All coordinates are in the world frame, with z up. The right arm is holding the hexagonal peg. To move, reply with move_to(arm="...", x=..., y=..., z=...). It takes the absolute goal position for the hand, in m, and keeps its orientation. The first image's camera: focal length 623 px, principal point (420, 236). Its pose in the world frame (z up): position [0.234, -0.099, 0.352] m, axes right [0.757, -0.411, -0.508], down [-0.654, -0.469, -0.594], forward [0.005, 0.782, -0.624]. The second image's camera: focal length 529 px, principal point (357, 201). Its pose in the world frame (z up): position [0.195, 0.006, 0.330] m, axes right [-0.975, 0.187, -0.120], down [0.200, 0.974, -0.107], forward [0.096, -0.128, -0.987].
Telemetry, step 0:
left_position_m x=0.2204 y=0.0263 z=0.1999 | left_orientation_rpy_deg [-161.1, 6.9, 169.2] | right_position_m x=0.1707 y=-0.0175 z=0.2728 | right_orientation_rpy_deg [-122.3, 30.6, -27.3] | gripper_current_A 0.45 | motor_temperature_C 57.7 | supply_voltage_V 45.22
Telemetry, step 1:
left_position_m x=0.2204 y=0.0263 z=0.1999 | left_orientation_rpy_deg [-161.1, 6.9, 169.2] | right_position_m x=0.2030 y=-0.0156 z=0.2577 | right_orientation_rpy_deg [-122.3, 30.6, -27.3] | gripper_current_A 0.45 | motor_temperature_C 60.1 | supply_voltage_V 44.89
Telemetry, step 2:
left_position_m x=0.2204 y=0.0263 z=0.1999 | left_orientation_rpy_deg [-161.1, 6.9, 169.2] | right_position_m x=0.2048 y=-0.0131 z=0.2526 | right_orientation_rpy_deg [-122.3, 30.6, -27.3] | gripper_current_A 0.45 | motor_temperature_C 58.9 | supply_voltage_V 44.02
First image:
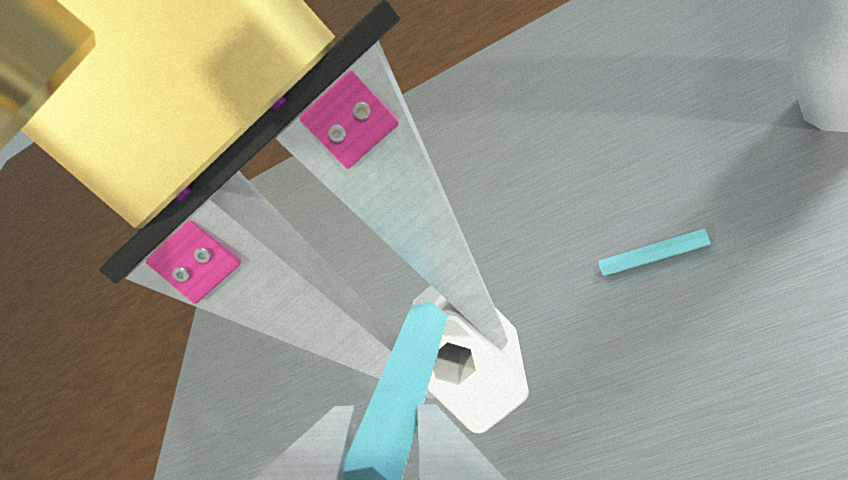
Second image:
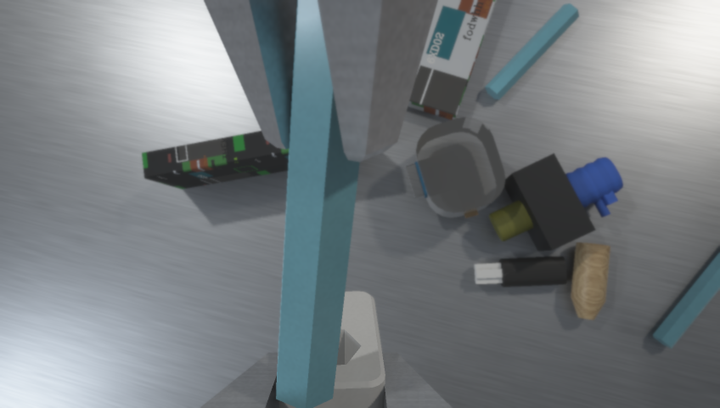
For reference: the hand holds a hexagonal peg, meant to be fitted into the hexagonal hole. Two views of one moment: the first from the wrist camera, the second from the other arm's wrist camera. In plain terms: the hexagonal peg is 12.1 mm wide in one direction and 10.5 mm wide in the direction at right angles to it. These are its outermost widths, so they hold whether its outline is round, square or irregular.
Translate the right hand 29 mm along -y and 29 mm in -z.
move_to(arm="right", x=0.2048, y=-0.0421, z=0.2236)

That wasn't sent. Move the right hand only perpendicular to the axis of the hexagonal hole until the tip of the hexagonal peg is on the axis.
move_to(arm="right", x=0.2011, y=-0.0201, z=0.2383)
